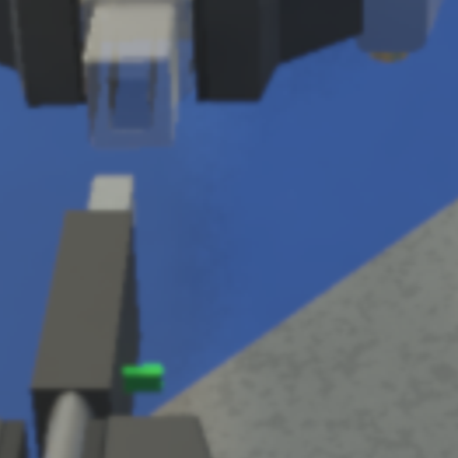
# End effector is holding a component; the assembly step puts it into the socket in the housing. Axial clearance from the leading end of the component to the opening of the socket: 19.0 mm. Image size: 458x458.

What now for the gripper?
It's lined up and straight, so guide it straight in.

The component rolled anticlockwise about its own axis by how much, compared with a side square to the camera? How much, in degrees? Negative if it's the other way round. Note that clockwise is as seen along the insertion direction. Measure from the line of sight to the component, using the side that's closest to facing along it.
11
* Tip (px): (115, 199)
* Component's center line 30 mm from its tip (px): (85, 402)
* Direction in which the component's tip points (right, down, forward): [0.02, -0.53, 0.85]
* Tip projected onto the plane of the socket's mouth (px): (129, 104)
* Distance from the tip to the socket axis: 0.0 mm
